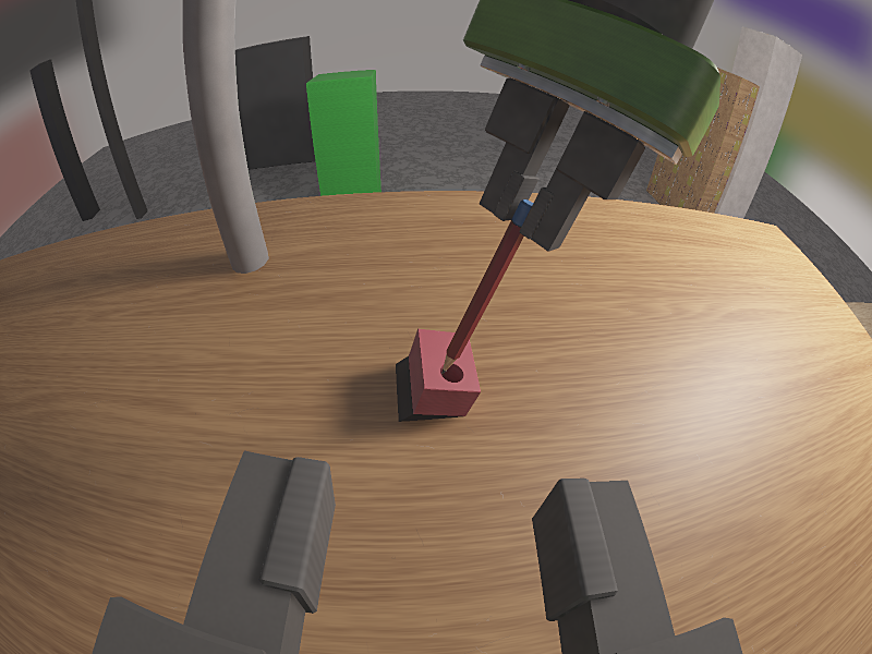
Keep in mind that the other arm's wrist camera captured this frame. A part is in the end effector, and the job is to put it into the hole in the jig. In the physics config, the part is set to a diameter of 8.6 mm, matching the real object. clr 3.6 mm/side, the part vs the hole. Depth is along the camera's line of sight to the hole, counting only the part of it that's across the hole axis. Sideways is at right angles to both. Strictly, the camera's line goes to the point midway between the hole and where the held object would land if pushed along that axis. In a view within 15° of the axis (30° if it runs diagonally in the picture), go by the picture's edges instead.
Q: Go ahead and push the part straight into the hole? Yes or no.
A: No. Swing the part's tail end 2 deg to the left and 6 deg toward the viewer, pivoting on its leading end. Move the part 5.1 mm to the right and 14.2 mm away from the viewer. Then slide it straight in.
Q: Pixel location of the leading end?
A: (442, 373)
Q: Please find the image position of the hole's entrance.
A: (452, 372)
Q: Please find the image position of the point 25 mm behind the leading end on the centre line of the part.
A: (457, 344)
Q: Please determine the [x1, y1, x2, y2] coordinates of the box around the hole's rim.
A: [440, 363, 463, 382]
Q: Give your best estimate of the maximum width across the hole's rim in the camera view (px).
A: 24
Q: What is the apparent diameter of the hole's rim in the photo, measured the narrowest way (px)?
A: 18
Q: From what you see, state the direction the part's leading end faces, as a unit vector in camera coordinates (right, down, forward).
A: [-0.33, 0.72, 0.60]
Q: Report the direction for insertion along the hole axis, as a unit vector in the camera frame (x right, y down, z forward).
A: [-0.26, 0.68, 0.68]
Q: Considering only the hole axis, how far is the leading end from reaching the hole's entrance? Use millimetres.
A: 11.6 mm
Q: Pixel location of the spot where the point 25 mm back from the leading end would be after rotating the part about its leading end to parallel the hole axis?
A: (455, 346)
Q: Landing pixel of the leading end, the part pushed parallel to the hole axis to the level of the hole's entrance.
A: (437, 384)
